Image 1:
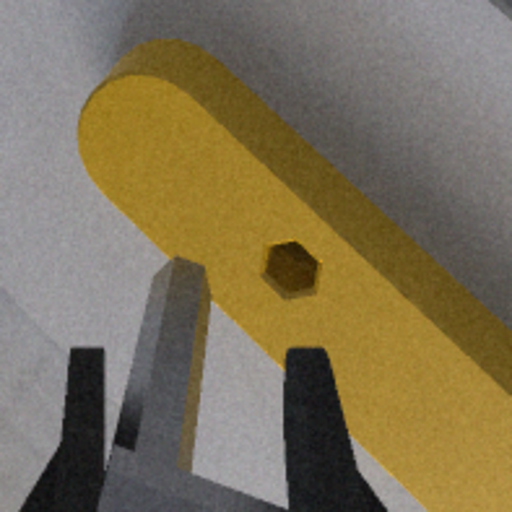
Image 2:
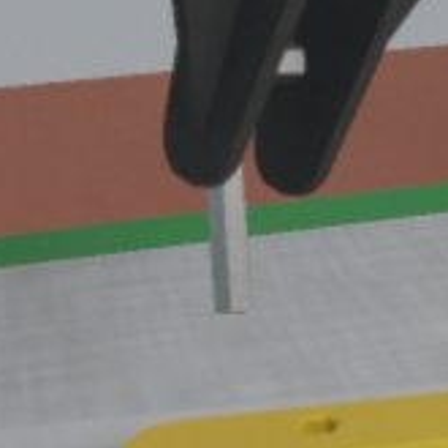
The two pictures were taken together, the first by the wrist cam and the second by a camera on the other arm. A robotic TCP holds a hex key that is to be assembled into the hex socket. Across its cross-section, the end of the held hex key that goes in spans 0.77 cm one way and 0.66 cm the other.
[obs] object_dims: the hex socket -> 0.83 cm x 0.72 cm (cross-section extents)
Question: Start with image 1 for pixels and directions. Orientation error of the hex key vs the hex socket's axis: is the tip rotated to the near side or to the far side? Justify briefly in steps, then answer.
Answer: If it were straight, the hex key would be seen about 35° from end-on
It's seen about 23° from end-on
Its back end leans 35 - 23 = 12° to the near side, so its tip points to the far side
Final answer: far side
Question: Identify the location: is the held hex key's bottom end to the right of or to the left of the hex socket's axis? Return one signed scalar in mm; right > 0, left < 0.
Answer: -12.3
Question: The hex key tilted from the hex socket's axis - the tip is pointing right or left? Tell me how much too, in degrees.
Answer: left, 7°
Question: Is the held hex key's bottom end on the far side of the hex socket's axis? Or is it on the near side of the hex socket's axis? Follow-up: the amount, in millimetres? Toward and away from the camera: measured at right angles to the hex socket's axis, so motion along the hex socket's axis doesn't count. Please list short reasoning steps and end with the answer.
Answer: Image 1: tip at [182, 284], hex socket at [290, 269]
Image 2: tip at [233, 312], hex socket at [317, 424]
Let g be the gap along the axis, d the offset away from image 1's camera, and s the offset to the right in image 1
s ≈ -12.3 mm
In image 1 it looks 6.8 mm out along the axis: 0.53 g + 0.85 d + 0.05 s = 6.8
In image 2 it looks 22.3 mm out along the axis: 0.91 g - 0.39 d + 0.16 s = 22.3
Solving: g = 24.0 mm, d = -6.2 mm
Final answer: near side, 6.2 mm
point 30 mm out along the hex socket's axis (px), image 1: [246, 406]
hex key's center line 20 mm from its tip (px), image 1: [168, 363]
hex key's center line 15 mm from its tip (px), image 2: [228, 231]
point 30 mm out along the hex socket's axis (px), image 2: [304, 278]
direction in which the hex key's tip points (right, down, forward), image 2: [0.02, 0.97, 0.24]
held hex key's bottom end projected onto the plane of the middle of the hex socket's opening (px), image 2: [246, 428]
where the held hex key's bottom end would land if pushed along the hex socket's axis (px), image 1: [226, 192]
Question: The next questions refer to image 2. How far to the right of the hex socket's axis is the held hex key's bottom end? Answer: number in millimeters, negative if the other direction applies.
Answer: -13.7
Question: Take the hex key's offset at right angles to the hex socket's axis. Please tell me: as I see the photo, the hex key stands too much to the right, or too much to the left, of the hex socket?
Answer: Too much to the left
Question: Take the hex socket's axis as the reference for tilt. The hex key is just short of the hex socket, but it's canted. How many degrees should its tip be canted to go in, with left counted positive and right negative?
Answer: -3°
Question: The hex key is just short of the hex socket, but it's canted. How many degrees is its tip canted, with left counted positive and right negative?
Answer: +3°
